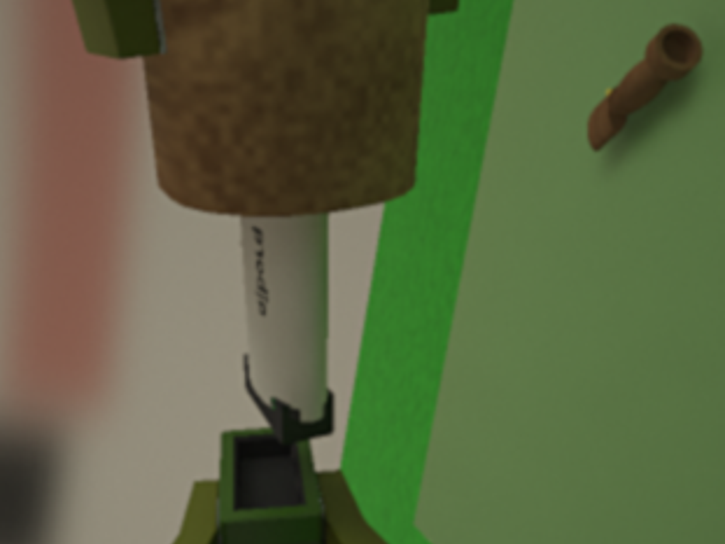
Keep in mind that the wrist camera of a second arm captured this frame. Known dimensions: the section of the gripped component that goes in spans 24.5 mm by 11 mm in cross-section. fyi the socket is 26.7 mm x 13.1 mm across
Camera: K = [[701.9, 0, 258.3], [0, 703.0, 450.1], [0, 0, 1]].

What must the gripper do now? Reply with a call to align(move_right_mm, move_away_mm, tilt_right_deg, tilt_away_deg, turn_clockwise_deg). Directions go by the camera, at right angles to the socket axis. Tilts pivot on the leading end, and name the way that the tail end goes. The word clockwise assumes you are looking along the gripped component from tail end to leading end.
align(-5.3, -0.1, -1, -1, 16)

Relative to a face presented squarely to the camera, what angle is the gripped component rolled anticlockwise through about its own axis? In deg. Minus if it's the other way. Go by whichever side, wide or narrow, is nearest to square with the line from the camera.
+19

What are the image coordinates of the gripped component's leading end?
(287, 412)

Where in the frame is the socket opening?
(266, 468)

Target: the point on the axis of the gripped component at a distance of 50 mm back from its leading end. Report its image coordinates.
(280, 163)

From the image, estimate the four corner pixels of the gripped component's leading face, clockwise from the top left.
(247, 393), (291, 384), (331, 434), (282, 445)

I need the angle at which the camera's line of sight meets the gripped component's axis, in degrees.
60°

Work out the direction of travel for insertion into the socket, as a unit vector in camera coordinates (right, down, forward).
[0.07, 0.83, 0.56]

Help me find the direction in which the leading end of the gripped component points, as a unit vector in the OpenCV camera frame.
[0.05, 0.83, 0.55]

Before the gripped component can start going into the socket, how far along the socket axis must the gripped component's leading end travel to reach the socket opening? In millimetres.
13.9 mm

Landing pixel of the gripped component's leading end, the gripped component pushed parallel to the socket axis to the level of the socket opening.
(290, 466)
